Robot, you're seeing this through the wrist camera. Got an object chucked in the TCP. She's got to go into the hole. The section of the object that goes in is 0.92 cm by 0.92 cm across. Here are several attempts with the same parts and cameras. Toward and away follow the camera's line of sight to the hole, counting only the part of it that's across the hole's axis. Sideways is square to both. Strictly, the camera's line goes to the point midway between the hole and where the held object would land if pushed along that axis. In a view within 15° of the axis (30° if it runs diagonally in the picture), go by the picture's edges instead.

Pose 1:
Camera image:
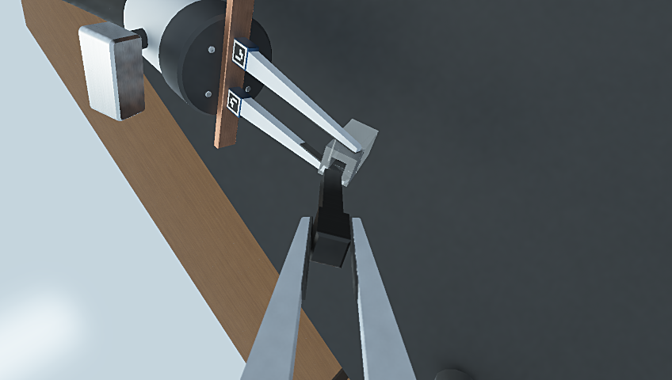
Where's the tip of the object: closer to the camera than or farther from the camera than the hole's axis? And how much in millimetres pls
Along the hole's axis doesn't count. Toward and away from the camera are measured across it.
6 mm closer
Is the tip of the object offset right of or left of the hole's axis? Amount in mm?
1 mm right
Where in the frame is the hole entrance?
[336, 166]
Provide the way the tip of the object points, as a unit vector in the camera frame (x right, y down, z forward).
[-0.01, -0.42, 0.91]
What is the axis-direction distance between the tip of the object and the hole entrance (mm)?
20

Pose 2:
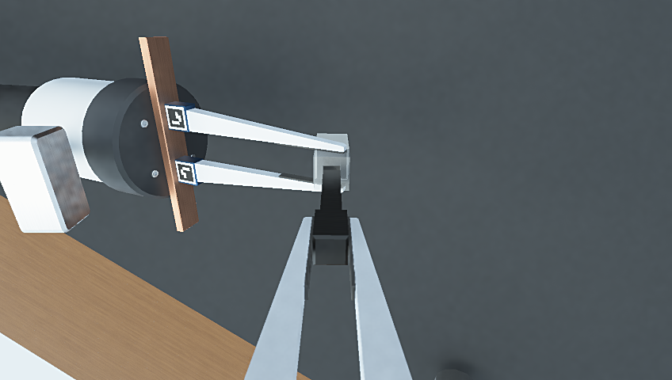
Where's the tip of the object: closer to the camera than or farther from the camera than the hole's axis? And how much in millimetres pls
0 mm
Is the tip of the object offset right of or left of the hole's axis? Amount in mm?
0 mm
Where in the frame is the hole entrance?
[331, 174]
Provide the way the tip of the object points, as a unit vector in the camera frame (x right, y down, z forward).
[-0.01, -0.42, 0.91]
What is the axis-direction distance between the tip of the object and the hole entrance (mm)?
5

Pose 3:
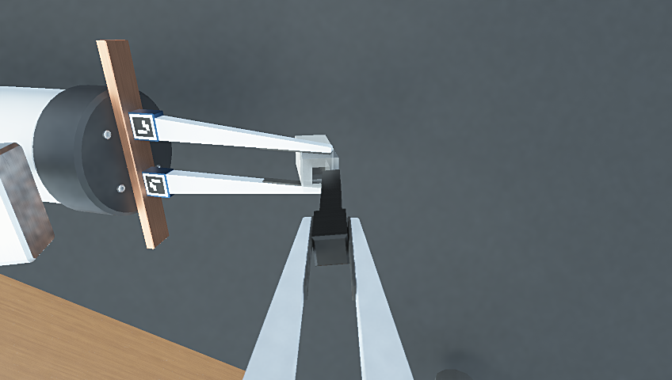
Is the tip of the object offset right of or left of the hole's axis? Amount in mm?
5 mm right
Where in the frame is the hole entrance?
[320, 175]
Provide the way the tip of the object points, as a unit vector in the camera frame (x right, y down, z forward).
[-0.01, -0.42, 0.91]
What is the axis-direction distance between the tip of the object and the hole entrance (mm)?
7

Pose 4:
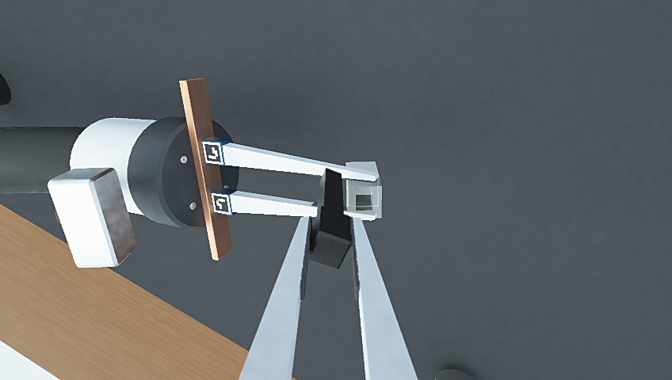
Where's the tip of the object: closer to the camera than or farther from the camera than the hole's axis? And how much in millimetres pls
18 mm closer
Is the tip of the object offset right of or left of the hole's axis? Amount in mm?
18 mm left
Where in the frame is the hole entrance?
[364, 202]
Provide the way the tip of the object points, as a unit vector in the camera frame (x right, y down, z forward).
[-0.01, -0.42, 0.91]
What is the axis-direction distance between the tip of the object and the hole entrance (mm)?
6

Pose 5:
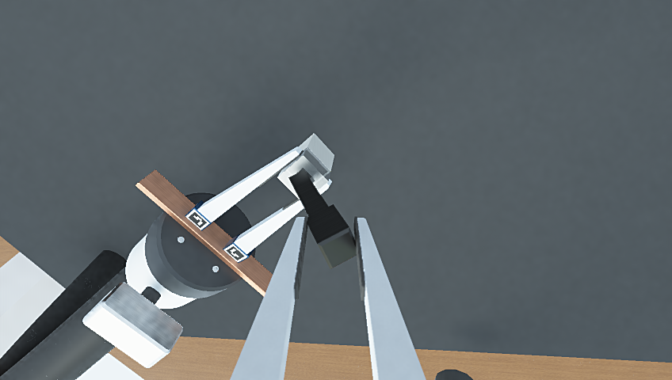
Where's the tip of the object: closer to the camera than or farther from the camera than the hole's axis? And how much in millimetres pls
1 mm closer
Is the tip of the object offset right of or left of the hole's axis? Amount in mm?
1 mm left
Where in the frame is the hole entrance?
[302, 179]
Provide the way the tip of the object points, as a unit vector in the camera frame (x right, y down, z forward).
[-0.30, -0.39, 0.87]
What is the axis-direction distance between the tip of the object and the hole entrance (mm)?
5

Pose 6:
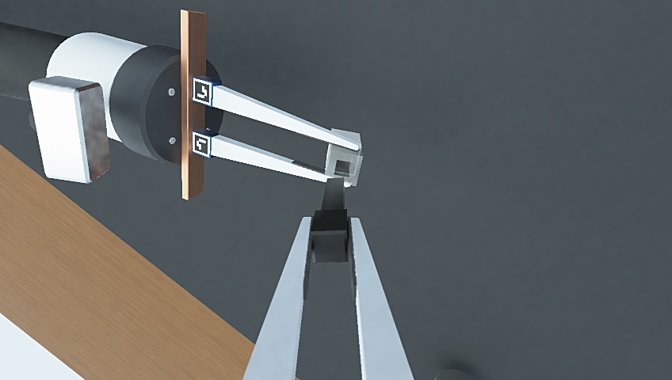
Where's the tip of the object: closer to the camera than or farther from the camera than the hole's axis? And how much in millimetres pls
1 mm farther
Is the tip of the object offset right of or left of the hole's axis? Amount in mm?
4 mm left
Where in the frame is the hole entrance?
[343, 168]
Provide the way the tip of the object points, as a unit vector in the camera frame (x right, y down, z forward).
[0.03, -0.33, 0.94]
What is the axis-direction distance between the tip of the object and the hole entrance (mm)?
23

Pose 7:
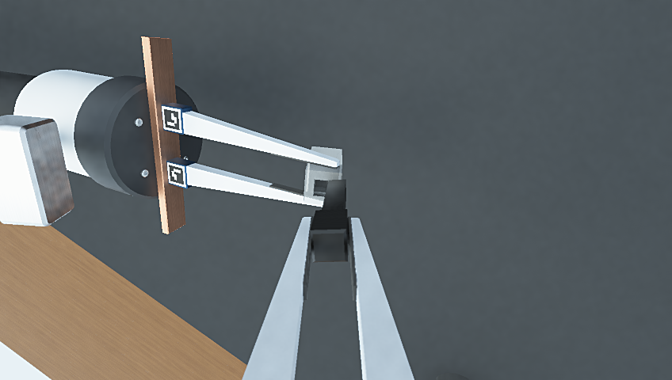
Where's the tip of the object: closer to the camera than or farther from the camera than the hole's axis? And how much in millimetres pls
2 mm closer
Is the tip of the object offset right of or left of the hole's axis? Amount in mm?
8 mm right
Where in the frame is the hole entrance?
[322, 188]
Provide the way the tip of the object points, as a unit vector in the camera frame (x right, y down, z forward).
[0.05, -0.31, 0.95]
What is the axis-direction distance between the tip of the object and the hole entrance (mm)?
2
